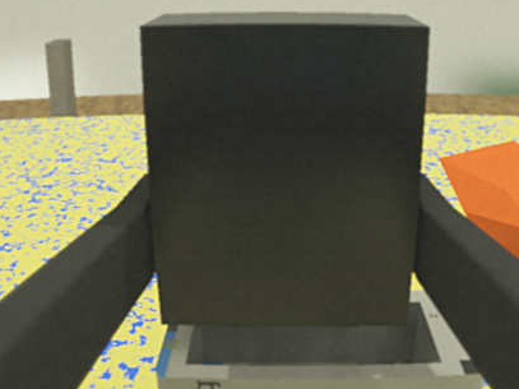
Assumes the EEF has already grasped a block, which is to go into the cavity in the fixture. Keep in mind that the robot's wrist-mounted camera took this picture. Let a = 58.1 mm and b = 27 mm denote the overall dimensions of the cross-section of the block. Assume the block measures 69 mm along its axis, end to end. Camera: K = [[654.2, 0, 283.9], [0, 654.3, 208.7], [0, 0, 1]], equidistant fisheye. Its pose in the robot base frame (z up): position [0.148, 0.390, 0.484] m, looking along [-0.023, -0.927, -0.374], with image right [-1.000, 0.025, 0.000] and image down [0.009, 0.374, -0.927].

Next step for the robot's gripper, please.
Move the block 7.2 mm right and 3.9 mm to the near side. Then guide it straight in.

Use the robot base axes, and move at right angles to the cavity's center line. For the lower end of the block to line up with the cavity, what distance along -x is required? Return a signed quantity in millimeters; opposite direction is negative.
+7.0

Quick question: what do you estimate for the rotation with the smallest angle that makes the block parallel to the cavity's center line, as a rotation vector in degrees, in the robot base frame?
[0, 0, 0]

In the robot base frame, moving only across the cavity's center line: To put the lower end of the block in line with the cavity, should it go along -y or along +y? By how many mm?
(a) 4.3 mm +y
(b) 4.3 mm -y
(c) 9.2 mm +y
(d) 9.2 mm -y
a
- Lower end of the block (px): [284, 298]
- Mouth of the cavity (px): [312, 331]
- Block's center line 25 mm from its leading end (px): [284, 205]
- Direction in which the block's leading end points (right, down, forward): [0.00, 0.93, 0.37]
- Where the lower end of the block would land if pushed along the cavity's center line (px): [284, 323]
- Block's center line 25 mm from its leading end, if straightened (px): [284, 205]
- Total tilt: 0.1 degrees
